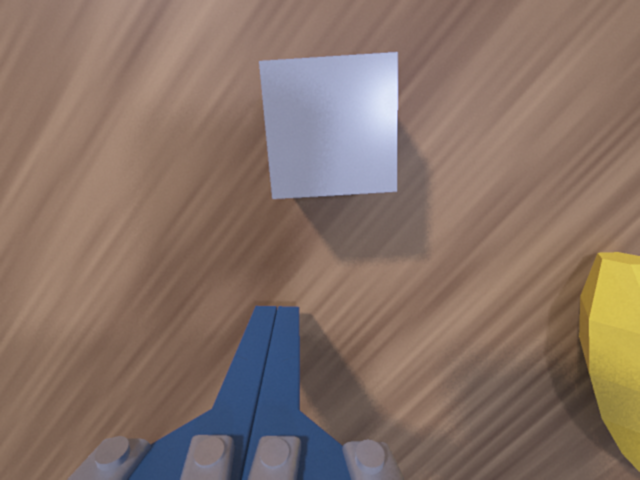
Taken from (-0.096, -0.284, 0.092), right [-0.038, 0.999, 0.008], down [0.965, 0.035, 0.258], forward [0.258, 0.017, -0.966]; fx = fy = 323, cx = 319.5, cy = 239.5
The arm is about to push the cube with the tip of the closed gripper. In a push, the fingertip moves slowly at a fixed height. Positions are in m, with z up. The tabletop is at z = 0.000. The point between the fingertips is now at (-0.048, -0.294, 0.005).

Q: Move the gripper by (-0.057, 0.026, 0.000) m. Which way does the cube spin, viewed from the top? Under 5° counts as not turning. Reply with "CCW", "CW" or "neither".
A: CCW
